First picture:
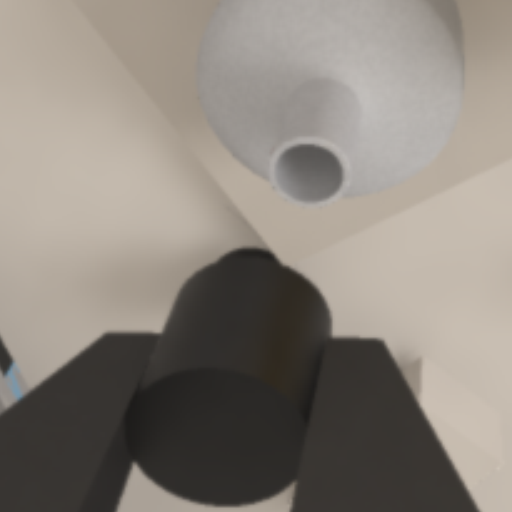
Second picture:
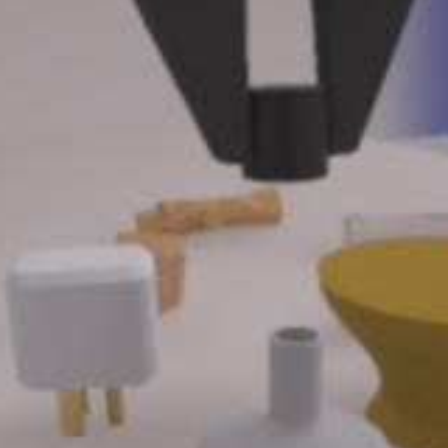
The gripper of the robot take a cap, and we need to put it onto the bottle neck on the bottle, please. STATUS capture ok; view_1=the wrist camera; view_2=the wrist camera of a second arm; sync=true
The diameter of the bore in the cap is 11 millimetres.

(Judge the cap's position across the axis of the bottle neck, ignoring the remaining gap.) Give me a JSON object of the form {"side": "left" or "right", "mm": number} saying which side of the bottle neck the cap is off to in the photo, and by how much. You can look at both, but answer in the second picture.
{"side": "left", "mm": 2.0}

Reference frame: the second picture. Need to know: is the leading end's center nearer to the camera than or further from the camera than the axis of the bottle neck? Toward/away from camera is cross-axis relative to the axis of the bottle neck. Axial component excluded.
further

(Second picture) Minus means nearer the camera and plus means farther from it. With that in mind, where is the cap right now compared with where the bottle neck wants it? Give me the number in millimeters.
+0.8 mm

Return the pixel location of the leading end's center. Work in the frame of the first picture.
x=253, y=320

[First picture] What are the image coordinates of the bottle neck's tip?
x=309, y=173

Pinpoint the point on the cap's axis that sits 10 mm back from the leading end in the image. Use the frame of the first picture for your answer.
x=232, y=391

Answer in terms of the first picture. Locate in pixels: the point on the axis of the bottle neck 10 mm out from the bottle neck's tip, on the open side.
x=297, y=219

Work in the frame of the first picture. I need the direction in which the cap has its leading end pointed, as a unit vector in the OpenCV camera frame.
[0.00, -0.43, 0.90]

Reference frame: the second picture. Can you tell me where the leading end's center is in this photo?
x=285, y=175

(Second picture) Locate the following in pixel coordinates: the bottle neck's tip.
x=296, y=335

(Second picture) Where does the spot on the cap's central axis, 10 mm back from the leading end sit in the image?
x=283, y=120

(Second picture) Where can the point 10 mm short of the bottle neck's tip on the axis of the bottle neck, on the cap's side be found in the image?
x=296, y=284

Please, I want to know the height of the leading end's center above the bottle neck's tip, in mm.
30.0

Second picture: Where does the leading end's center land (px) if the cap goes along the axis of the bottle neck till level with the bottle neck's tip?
x=285, y=333

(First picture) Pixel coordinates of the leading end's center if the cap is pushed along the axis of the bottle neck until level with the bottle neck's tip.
x=296, y=162
